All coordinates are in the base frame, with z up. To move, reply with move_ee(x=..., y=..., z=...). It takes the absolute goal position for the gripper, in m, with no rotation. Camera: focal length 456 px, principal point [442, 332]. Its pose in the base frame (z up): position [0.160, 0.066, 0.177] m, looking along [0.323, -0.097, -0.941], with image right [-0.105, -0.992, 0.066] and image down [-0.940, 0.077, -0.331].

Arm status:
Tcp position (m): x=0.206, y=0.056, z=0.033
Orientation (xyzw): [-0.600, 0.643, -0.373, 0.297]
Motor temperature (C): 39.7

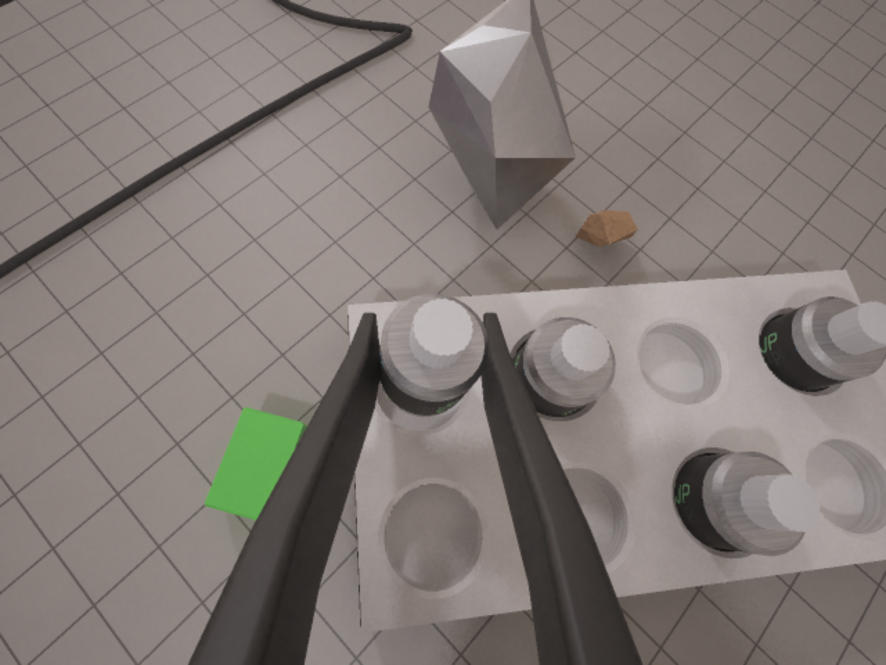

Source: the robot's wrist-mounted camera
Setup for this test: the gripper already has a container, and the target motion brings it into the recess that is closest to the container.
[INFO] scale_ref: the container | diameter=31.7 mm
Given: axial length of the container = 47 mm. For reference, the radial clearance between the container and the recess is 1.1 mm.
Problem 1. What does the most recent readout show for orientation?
[-0.600, 0.643, -0.373, 0.297]
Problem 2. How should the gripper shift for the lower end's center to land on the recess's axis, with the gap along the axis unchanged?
move_ee(x=0.204, y=0.057, z=0.033)
